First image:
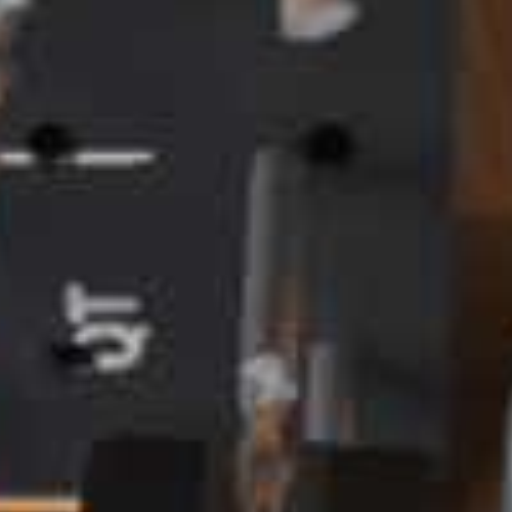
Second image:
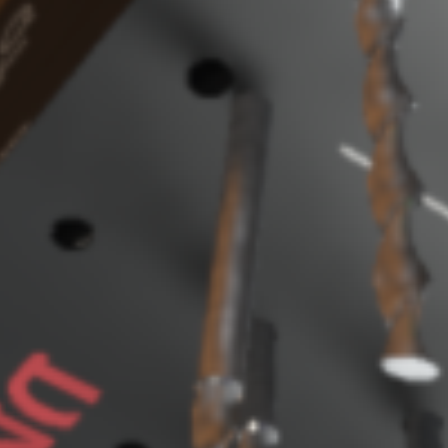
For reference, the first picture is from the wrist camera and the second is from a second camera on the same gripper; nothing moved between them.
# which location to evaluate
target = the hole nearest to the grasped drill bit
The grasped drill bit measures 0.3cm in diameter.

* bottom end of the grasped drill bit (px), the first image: (277, 165)
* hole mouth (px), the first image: (329, 145)
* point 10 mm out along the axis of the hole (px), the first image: (329, 238)
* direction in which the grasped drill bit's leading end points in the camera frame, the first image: [0.03, -0.44, 0.90]
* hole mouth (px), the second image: (209, 78)
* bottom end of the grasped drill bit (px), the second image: (253, 105)
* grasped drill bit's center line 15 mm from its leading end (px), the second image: (234, 264)
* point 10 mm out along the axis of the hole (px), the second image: (209, 169)
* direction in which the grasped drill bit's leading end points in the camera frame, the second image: [0.10, -0.85, 0.52]
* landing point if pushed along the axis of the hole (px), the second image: (253, 95)
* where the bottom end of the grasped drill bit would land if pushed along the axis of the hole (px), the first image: (277, 154)
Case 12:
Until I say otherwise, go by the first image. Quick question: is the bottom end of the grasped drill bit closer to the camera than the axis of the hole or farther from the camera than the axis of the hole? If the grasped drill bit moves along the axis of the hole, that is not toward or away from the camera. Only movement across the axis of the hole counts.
farther
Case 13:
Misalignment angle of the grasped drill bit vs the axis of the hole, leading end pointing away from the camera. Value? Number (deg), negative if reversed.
8
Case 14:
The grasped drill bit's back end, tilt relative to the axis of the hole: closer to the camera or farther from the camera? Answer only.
closer
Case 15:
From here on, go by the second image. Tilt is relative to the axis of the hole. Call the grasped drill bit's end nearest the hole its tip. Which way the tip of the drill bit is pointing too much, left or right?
It points too much to the right.
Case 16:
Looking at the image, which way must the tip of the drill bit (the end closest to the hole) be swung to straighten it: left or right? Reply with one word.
left
